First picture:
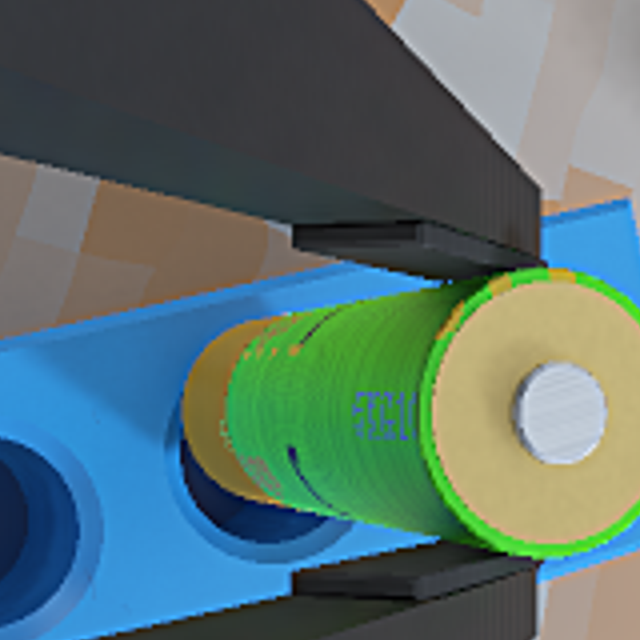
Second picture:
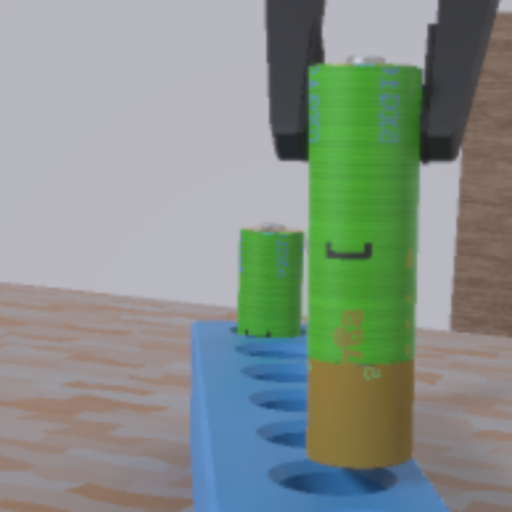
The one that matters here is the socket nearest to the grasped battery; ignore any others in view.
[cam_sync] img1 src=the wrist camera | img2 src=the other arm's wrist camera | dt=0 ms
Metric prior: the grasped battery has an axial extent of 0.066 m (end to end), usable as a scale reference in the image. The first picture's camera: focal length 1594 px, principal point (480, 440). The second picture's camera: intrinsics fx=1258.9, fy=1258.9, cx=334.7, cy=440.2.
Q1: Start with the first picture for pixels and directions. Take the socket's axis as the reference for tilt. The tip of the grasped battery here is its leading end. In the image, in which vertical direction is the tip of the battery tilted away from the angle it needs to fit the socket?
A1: Up

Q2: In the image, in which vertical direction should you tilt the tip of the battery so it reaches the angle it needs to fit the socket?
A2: Down

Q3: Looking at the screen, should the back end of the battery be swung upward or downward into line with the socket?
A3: upward

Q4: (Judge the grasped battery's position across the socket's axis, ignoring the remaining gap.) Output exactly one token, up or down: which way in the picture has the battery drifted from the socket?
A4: up

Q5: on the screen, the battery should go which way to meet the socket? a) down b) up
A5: a

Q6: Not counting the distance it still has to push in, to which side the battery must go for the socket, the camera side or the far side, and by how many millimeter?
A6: To the far side, 1.1 mm.
